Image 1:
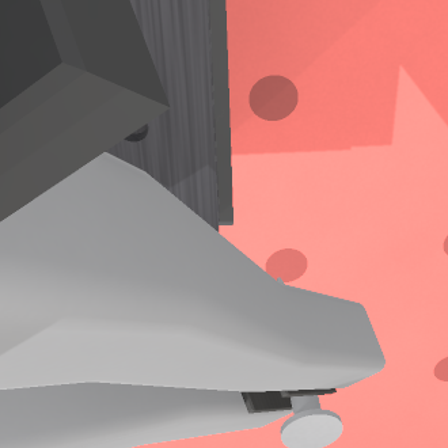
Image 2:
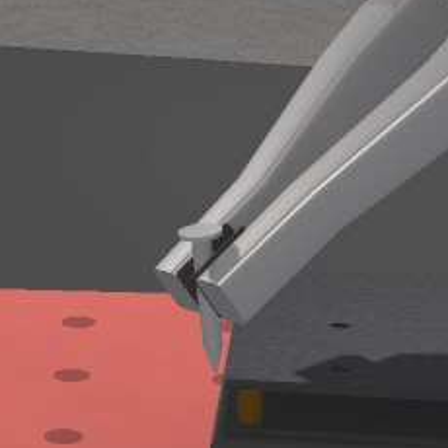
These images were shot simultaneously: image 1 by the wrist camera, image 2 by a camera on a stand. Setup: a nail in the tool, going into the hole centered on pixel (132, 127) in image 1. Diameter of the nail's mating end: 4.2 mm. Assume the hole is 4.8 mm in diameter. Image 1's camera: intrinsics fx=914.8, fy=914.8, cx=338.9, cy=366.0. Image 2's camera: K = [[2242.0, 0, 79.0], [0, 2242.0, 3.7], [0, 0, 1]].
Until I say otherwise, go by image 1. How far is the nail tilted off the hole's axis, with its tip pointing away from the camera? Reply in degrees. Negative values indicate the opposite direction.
-7.1
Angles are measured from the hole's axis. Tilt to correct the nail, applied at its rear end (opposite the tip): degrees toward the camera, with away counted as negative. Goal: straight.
7.1°
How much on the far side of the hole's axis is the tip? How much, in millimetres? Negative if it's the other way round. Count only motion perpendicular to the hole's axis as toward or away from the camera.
25.1
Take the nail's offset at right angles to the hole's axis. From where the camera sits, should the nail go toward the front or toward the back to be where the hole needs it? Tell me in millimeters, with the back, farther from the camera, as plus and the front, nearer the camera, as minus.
-25.1 mm
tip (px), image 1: (279, 278)
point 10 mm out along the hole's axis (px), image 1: (128, 164)
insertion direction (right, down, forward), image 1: [-0.10, -0.70, 0.71]
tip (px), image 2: (216, 373)
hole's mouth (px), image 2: (340, 369)
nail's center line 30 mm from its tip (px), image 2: (201, 237)
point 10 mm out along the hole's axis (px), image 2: (342, 324)
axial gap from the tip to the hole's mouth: 3.9 mm
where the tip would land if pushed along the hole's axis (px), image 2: (215, 390)
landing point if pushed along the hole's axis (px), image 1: (277, 264)
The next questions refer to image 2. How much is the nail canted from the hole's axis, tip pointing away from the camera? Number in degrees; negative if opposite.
5.7
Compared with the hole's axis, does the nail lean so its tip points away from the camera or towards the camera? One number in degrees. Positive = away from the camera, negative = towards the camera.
5.7
